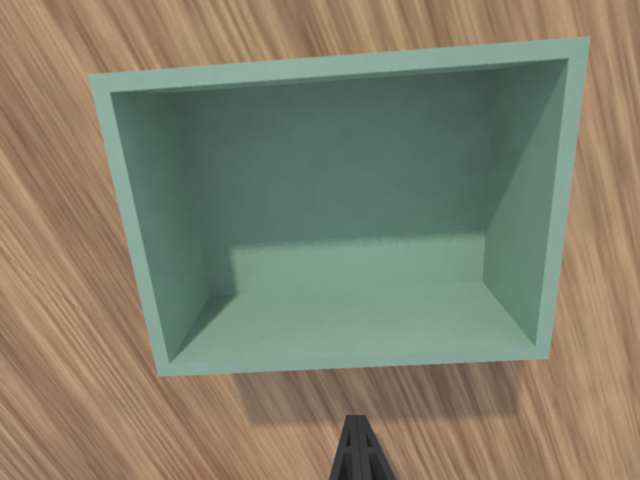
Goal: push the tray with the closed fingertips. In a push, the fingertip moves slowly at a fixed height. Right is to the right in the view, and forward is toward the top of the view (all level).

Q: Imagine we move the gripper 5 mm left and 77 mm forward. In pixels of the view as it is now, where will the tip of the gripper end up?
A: (347, 226)

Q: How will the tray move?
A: It slides along with almost no turn.
